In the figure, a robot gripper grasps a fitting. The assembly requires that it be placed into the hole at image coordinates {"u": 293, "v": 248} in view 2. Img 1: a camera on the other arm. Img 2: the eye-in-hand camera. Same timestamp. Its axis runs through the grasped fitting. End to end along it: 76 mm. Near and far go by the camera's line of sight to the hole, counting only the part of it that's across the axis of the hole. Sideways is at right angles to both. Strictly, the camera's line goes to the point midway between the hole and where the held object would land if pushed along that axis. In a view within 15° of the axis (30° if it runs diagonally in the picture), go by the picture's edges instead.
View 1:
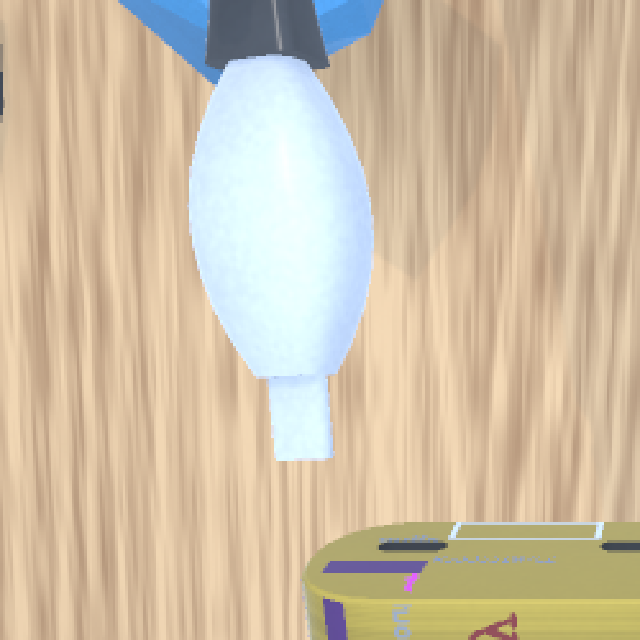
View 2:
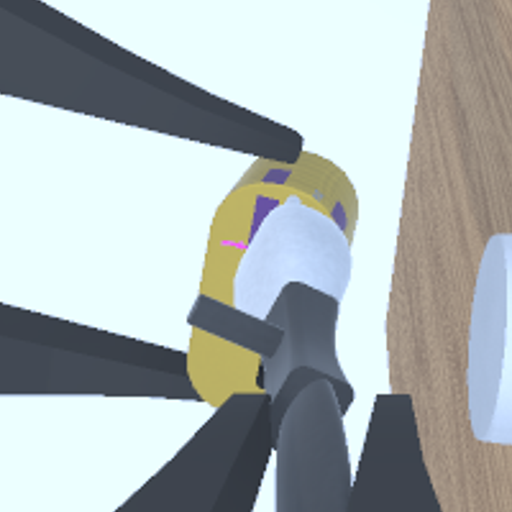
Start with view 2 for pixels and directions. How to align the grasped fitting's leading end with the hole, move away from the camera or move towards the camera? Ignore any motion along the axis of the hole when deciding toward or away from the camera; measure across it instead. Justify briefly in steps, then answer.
View 2: tip at (286, 213), hole at (293, 248)
View 1: tip at (304, 459), hole at (412, 546)
Let g be the gap along the axis, d the offset away from view 2's camera, and s the offset to the right in view 2
s ≈ -3.1 mm
In view 2 it looks -3.6 mm out along the axis: 0.43 g + 0.9 d + 0.02 s = -3.6
In view 1 it looks 8.4 mm out along the axis: 0.93 g - 0.19 d + 0.31 s = 8.4
Solving: g = 8.4 mm, d = -8.0 mm
Answer: Away

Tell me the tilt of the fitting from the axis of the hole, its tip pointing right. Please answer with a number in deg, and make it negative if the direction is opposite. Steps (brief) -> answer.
Tip at (286, 213)
50 mm back along its center line: (304, 404)
If it were straight, that would be at (170, 401)
The difference has a component of 116.8 px right
At about 10.96 px/mm, that's 116.8 / 10.96 = 10.7 mm
Its rear end leans asin(10.7 / 50) = 12° that way, so its tip points left
Answer: -12

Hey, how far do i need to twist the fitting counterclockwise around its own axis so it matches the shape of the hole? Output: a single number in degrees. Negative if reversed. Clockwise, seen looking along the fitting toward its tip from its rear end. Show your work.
Across its tip, its midline runs from (280, 210) to (293, 216)
Matched to the hole, that would run from (279, 212) to (293, 214)
So it's rolled about 16° clockwise
Answer: 16

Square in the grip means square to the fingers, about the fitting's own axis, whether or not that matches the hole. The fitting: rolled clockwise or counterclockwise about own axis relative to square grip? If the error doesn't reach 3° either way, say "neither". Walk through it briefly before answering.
Across its tip, its midline runs from (280, 210) to (293, 216)
Square in the fingers, that would run from (279, 213) to (293, 212)
So it's rolled about 31° clockwise
Answer: Clockwise
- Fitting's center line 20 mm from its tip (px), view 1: (282, 224)
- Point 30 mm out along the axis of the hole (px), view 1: (380, 203)
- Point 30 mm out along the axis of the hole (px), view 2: (239, 345)
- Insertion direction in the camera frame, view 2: [0.05, -0.39, 0.92]
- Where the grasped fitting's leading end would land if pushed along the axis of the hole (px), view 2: (299, 191)
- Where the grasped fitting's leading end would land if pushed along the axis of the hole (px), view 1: (316, 549)
